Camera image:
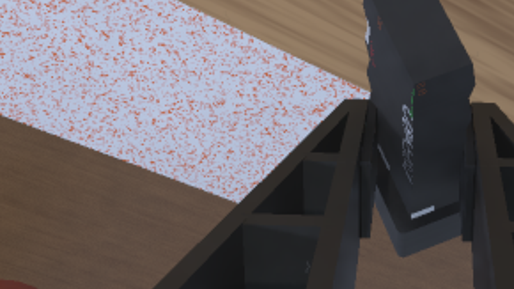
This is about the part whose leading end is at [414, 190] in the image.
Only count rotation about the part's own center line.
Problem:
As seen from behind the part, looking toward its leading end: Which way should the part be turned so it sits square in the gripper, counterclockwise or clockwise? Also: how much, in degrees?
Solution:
clockwise, 25 degrees
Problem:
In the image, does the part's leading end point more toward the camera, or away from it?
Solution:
away
